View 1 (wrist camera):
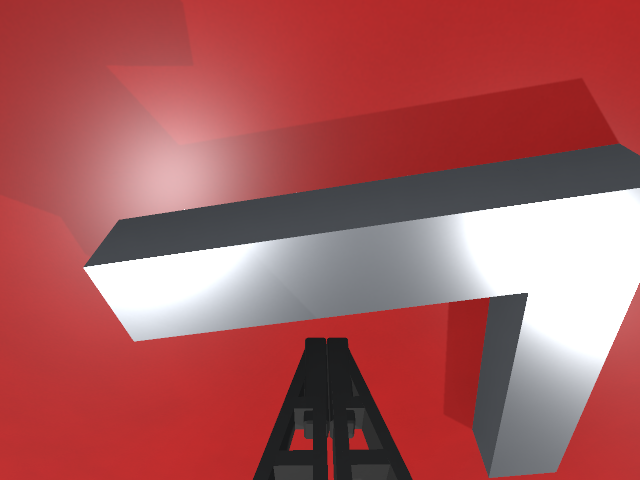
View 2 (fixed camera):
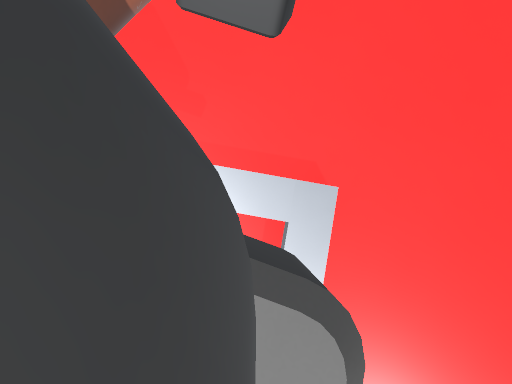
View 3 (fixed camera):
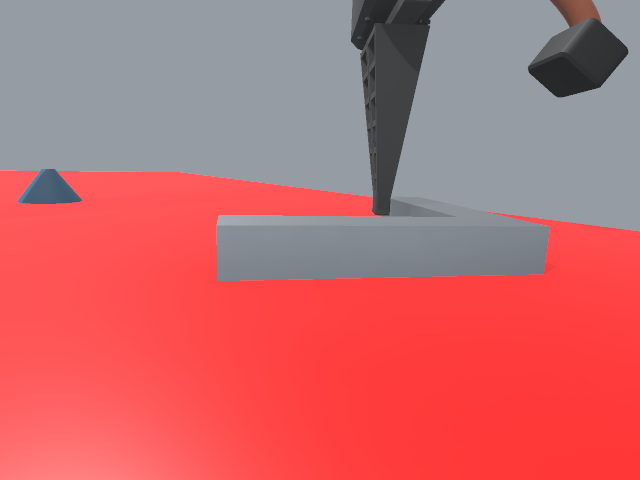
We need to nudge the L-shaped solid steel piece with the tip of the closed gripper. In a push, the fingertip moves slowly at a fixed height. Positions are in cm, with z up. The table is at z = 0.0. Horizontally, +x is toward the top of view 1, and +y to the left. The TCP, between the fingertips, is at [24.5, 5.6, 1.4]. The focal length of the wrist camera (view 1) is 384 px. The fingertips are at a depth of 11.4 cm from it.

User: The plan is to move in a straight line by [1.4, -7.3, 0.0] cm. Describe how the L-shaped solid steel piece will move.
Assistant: It slides along with almost no turn.
